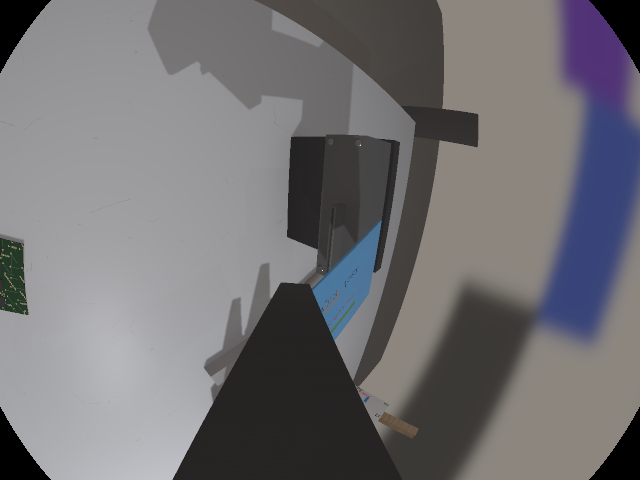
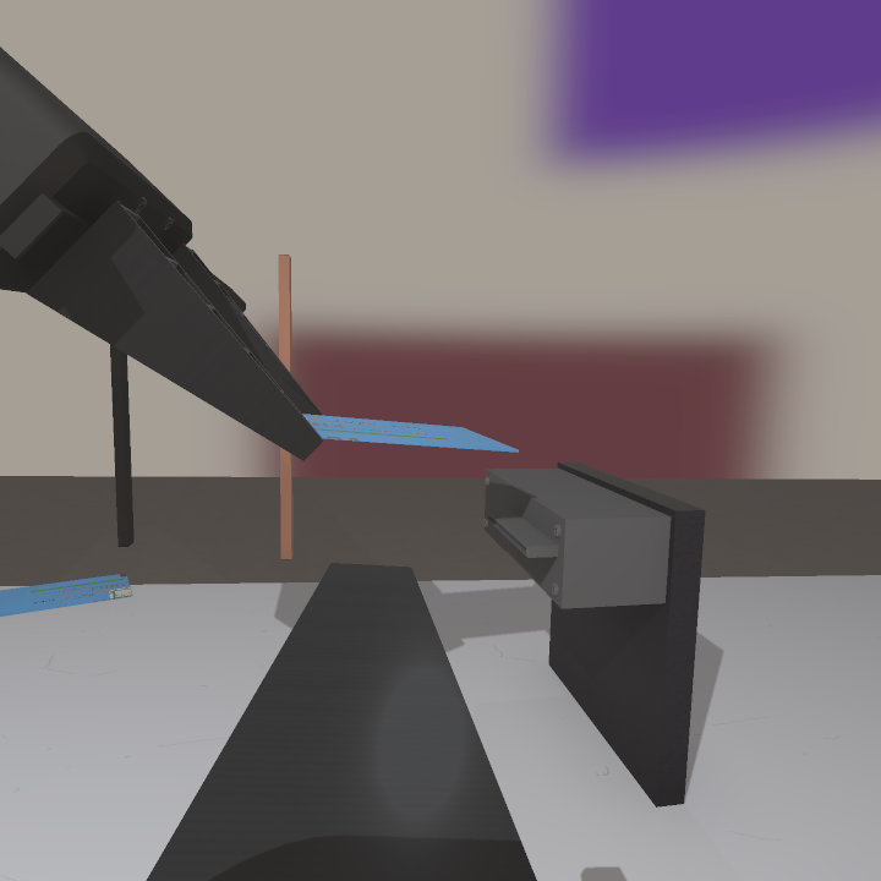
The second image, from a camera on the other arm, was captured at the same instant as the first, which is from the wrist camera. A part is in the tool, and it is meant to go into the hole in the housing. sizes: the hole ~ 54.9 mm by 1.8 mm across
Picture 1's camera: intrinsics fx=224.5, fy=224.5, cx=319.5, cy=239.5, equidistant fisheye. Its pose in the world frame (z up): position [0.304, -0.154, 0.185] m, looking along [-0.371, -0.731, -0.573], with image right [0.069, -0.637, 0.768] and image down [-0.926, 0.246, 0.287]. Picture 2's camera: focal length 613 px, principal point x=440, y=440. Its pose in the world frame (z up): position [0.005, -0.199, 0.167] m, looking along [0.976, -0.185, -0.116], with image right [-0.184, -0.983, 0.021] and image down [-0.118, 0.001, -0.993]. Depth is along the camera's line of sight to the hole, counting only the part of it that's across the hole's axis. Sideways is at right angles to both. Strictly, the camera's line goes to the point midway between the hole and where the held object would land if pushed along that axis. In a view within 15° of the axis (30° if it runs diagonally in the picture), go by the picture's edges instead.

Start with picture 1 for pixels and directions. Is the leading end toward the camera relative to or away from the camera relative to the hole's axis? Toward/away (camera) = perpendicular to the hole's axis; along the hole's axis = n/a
toward

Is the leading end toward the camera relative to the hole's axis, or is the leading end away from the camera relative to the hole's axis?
toward

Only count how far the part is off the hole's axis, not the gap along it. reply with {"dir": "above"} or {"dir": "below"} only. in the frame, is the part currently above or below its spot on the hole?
{"dir": "below"}

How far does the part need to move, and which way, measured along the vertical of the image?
22.1 mm toward the top

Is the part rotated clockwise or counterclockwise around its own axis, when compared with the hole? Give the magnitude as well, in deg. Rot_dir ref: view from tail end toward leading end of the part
clockwise, 3°

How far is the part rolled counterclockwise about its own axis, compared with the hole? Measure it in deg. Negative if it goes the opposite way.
-3
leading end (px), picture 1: x=374, y=260
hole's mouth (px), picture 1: x=329, y=246
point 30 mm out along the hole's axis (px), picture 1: x=299, y=259
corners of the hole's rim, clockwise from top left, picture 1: x=331, y=208, x=334, y=208, x=327, y=279, x=325, y=278
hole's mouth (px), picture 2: x=504, y=531
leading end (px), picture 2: x=488, y=438
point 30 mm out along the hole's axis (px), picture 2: x=433, y=533
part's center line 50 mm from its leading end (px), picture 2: x=370, y=429
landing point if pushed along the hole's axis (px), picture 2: x=504, y=438
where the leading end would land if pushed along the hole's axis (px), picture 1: x=379, y=257

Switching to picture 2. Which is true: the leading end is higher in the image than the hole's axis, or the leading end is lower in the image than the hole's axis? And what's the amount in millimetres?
higher, 38.2 mm
